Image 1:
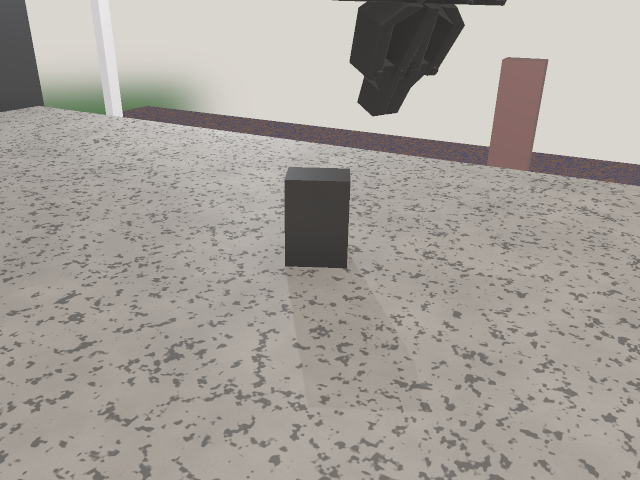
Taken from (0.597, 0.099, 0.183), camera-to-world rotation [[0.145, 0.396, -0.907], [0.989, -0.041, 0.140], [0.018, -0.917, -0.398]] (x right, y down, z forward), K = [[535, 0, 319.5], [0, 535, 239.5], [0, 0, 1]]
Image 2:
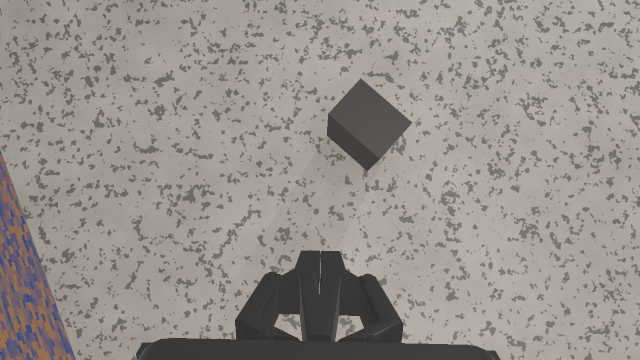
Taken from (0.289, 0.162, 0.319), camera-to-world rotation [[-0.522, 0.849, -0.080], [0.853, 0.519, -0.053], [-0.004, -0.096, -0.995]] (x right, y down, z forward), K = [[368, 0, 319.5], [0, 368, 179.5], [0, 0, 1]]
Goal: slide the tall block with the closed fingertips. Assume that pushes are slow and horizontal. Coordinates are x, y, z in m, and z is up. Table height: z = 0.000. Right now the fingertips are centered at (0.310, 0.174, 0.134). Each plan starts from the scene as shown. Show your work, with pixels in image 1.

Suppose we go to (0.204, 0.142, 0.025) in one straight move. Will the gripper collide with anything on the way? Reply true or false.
Path of the gripper's tip: (377, 107) to (298, 224)
Height above the table: 0.134 m to 0.025 m
After 0.099 m, a finger hits the tall block at (325, 182).
Answer: true

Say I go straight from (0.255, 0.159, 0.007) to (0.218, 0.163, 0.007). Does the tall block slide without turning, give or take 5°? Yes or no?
Center of mass: (317, 217)
Path: (329, 271) to (327, 250)
Looking along the push, its line passes 0.008 m right of the center of mass.
Pushing on the right turns it counterclockwise.
Answer: No
